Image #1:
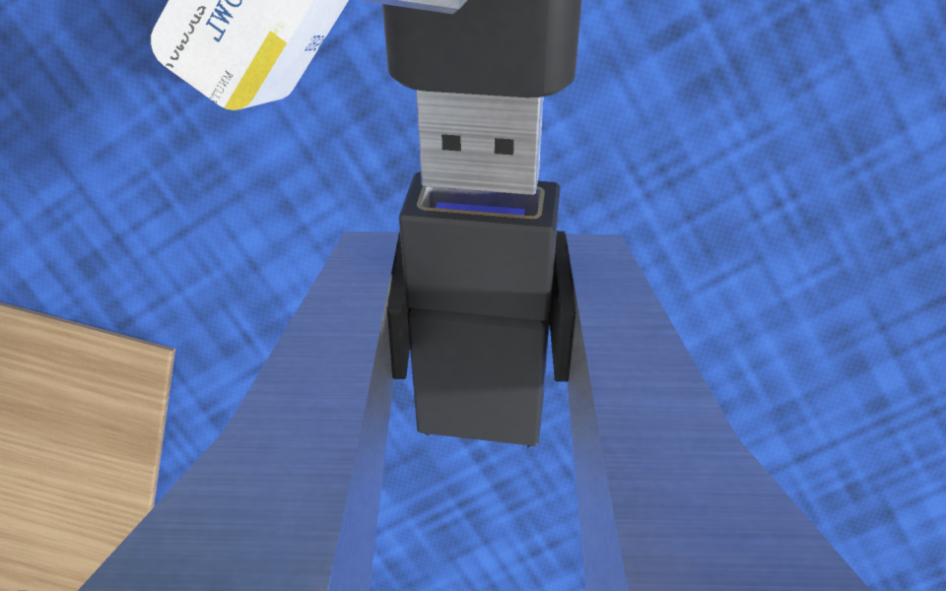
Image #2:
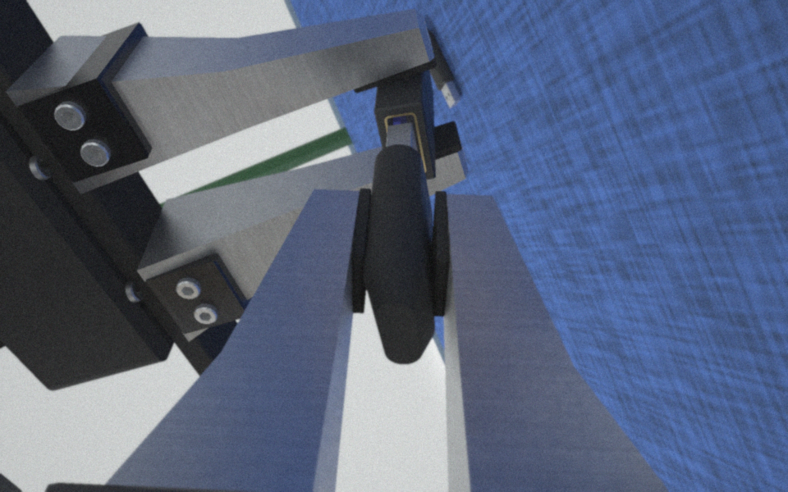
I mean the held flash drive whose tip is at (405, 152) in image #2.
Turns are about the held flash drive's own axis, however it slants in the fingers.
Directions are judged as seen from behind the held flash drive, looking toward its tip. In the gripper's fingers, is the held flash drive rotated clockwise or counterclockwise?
Counterclockwise
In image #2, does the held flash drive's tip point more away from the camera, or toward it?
Away
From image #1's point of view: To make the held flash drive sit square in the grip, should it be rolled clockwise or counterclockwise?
Clockwise
